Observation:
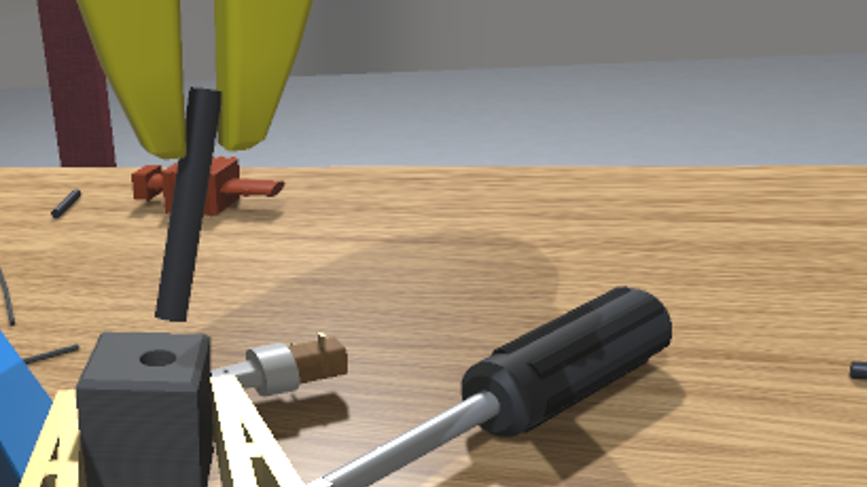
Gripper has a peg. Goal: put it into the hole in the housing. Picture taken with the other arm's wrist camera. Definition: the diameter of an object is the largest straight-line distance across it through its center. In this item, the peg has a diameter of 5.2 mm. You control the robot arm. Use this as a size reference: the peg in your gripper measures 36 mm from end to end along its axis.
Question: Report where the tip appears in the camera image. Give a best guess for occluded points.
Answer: [170, 318]

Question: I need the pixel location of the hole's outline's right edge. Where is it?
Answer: [176, 356]

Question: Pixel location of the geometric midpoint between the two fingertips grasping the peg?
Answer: [202, 149]

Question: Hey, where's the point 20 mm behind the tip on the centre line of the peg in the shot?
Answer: [189, 195]

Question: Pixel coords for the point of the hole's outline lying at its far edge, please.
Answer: [157, 349]

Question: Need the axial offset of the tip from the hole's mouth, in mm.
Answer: 11

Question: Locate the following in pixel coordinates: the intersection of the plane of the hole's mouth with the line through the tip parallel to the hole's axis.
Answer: [173, 376]

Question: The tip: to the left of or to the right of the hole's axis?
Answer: right

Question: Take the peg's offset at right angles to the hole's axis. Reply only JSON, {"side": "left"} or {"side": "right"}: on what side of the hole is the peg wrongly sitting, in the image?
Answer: {"side": "right"}

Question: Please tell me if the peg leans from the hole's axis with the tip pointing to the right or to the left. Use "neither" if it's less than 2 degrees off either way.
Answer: left

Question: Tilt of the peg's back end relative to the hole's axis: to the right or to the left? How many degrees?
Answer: 12 degrees right

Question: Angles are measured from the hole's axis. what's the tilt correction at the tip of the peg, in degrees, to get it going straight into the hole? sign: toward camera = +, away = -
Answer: -15°

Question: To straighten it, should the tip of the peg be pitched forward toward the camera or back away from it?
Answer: The tip should be pitched back away from the camera.

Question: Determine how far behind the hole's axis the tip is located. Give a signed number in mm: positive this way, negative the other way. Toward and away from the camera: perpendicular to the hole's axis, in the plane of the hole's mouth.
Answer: -7

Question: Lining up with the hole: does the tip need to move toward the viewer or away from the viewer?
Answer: away
